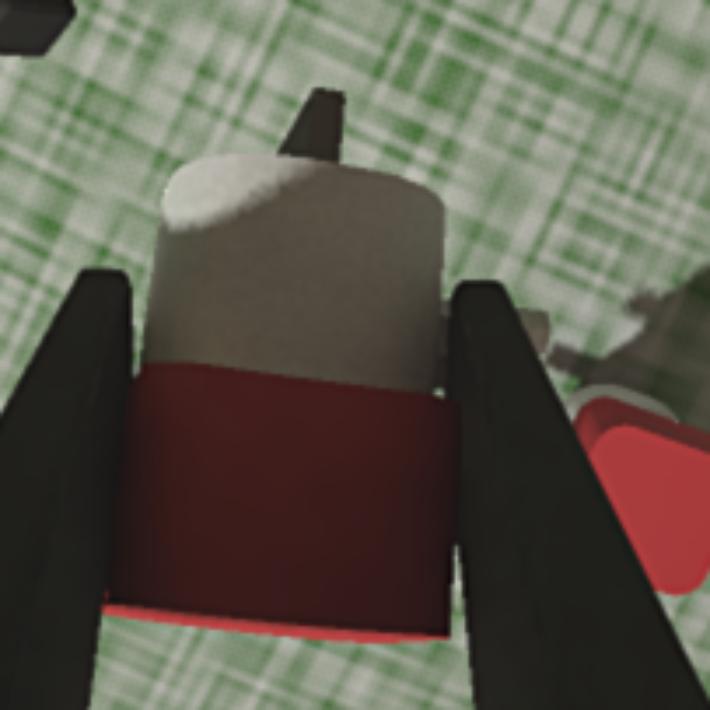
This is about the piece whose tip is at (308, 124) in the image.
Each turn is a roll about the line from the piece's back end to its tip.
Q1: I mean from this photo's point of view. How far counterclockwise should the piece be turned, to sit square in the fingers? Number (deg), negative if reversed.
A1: 11.3
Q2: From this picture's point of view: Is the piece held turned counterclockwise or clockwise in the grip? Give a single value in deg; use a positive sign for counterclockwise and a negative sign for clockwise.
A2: -11.3
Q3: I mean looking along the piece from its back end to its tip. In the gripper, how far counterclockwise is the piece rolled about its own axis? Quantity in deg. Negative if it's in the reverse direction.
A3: -11.3
